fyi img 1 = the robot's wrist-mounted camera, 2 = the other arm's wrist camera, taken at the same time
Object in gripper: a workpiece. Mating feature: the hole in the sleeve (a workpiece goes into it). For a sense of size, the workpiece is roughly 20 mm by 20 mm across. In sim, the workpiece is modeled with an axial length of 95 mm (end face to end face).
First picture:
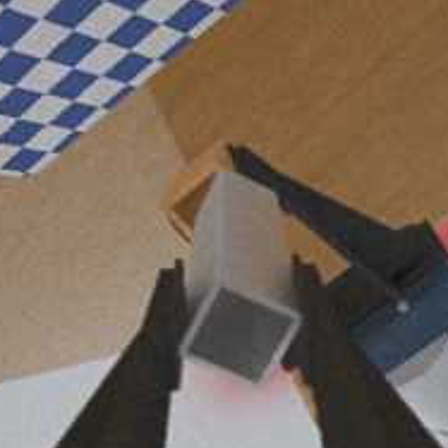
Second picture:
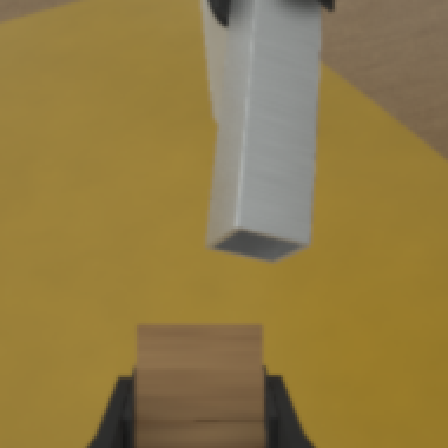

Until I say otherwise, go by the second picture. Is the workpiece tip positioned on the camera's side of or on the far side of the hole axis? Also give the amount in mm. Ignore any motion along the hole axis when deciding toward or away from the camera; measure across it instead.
1.6 mm to the far side

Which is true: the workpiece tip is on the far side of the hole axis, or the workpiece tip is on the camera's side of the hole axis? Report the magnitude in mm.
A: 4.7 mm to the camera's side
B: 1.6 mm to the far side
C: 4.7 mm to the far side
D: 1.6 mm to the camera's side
B

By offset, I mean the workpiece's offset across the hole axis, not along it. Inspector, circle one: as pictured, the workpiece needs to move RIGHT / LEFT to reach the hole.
Left

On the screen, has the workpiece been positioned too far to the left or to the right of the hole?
It has been positioned too far to the right.

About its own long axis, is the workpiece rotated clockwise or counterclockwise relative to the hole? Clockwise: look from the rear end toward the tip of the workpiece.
counterclockwise

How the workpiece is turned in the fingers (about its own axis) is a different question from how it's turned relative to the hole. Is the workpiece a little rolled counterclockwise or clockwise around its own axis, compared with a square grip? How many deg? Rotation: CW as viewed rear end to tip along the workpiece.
28° clockwise

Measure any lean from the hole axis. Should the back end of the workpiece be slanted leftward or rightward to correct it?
It should be slanted leftward.

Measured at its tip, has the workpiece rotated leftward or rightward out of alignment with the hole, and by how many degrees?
Leftward, 6°
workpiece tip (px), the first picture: (235, 206)
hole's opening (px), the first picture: (212, 211)
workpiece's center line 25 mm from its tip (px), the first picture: (236, 231)
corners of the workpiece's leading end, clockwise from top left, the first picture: (221, 166), (277, 193), (249, 246), (194, 220)
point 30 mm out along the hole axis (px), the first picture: (202, 244)
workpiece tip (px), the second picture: (256, 246)
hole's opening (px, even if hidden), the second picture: (199, 336)
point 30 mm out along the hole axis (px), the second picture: (198, 215)
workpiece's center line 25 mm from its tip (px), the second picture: (264, 153)
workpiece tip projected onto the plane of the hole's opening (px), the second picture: (259, 336)
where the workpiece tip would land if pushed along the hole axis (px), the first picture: (240, 184)
